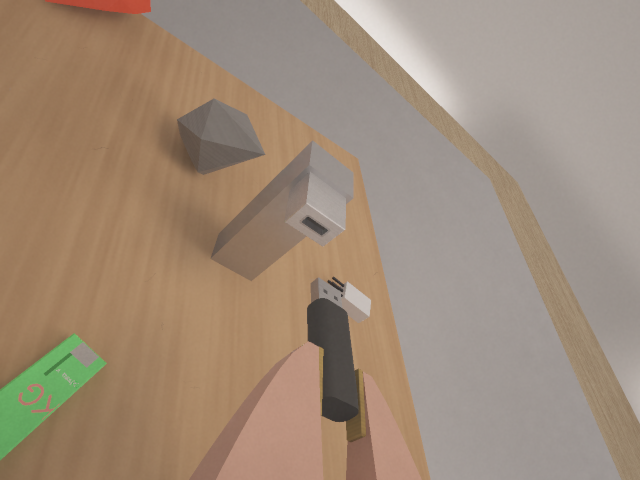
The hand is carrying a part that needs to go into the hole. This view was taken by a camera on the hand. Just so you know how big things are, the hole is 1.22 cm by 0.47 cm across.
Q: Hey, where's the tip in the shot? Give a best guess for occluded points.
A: (325, 287)
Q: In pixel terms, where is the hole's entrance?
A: (314, 226)
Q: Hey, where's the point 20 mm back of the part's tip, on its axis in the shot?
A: (328, 328)
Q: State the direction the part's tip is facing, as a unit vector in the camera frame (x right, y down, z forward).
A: [-0.06, -0.61, 0.79]
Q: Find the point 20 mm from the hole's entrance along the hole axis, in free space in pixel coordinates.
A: (311, 258)
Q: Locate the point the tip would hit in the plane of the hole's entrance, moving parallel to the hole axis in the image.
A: (329, 222)
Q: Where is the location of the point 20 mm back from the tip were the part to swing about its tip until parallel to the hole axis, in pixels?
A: (323, 332)
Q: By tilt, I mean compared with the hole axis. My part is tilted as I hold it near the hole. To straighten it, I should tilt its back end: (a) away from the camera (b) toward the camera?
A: a
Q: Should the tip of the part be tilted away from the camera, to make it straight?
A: No
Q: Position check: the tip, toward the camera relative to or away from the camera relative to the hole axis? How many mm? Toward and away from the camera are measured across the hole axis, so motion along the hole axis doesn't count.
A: toward, 2.8 mm
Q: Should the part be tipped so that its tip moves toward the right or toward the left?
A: Its tip should move toward the right.
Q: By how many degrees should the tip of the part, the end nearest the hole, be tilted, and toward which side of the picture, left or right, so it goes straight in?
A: 5° to the right
